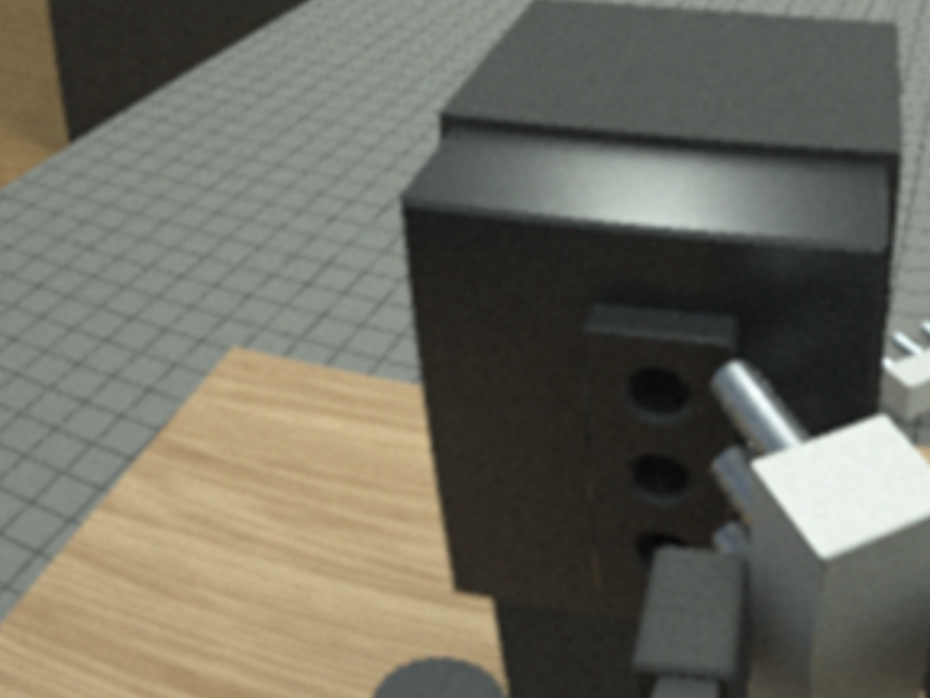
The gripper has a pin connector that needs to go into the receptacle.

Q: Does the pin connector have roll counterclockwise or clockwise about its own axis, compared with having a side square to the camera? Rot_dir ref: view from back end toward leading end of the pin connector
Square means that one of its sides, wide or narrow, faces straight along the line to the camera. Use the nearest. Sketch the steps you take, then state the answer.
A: Across its leading end, its midline runs from (713, 470) to (751, 457)
Square to the camera, that would run from (715, 475) to (749, 452)
So it's rolled about 23° clockwise
=> Clockwise
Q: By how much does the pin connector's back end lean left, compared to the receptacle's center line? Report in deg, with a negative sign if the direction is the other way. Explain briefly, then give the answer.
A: Leading end at (732, 464)
20 mm back along its center line: (830, 597)
If it were straight, that would be at (709, 600)
The difference has a component of 119.9 px right
At about 10.96 px/mm, that's 119.9 / 10.96 = 10.9 mm
Its back end leans asin(10.9 / 20) = 33° that way, so its leading end points left
=> -33
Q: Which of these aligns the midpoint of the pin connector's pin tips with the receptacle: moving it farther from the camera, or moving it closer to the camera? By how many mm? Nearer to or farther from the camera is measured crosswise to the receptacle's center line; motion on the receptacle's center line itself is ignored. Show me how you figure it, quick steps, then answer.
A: Leading end at (732, 464), receptacle at (659, 480)
Gap along the axis ≈ 4.1 mm
Pushed straight in, it lands at (736, 440)
Its miss has a component of 55.4 px closer to the camera
Scale that way ≈ 6.75 px/mm
Offset = 55.4 / 6.75 = 8.2 mm
=> Farther, 8.2 mm
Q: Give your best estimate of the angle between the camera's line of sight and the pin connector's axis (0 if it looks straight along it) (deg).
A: 52 deg
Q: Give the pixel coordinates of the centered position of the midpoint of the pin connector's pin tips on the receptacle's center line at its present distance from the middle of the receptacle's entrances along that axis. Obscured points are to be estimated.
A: (653, 504)
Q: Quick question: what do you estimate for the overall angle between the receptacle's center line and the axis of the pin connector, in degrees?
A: 33 deg
